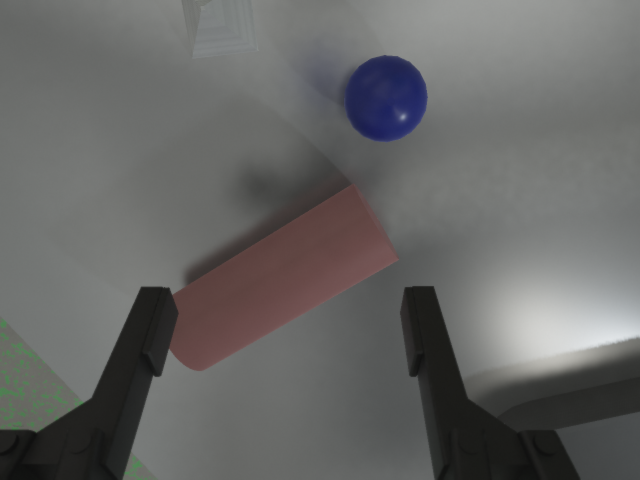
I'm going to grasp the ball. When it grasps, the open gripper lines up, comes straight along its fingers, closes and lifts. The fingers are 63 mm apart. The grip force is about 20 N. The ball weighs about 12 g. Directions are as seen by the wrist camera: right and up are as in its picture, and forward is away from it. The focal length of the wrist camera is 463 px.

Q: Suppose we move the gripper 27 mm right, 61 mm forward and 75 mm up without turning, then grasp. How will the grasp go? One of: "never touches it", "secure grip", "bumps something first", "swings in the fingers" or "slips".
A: secure grip
